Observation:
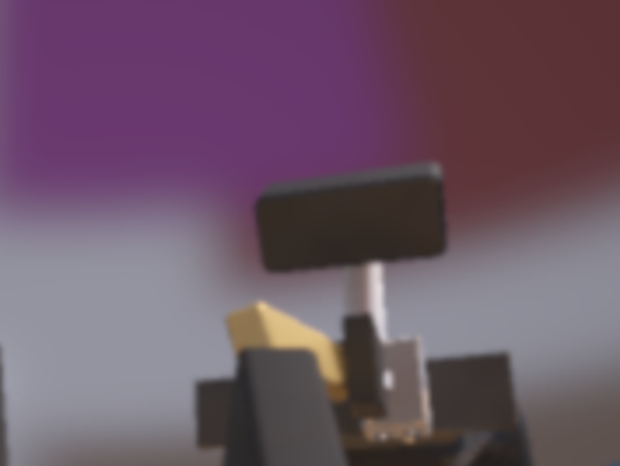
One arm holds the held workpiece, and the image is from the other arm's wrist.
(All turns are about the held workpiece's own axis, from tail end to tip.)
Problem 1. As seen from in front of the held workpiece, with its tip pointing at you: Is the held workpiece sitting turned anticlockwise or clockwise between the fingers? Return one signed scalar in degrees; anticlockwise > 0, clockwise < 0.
12
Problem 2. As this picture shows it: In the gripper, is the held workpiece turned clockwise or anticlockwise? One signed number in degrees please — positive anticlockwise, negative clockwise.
12
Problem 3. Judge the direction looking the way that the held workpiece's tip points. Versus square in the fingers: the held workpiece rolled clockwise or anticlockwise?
clockwise
